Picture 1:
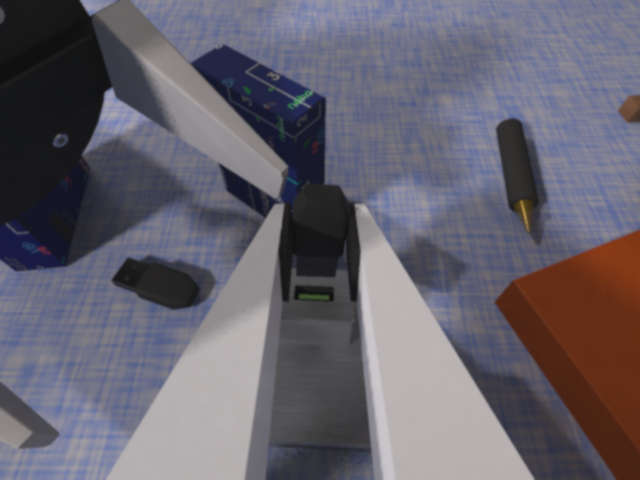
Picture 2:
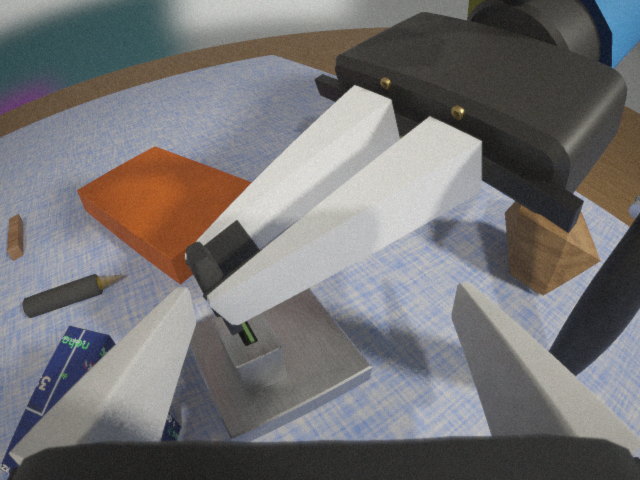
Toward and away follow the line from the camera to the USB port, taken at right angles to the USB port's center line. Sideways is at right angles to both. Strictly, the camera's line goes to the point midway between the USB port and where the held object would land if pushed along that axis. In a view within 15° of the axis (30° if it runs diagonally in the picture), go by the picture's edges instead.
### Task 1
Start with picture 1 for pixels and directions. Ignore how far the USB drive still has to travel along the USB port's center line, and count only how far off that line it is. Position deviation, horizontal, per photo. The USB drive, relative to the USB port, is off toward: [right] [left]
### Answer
Right

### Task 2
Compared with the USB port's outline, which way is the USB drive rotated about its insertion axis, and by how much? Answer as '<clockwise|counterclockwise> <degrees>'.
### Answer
counterclockwise 3

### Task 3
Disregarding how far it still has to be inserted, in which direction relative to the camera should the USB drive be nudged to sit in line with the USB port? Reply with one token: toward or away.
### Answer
toward

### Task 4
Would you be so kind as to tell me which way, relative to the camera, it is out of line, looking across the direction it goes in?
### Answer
Away from the camera

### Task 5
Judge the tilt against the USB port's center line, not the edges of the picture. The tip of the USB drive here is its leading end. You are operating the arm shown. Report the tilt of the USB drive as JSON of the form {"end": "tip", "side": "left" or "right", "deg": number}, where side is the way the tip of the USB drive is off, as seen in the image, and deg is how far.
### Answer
{"end": "tip", "side": "left", "deg": 3}

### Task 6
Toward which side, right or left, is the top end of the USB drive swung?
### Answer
right

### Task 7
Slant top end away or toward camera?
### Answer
toward

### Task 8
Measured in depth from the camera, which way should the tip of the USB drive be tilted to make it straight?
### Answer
Away from the camera
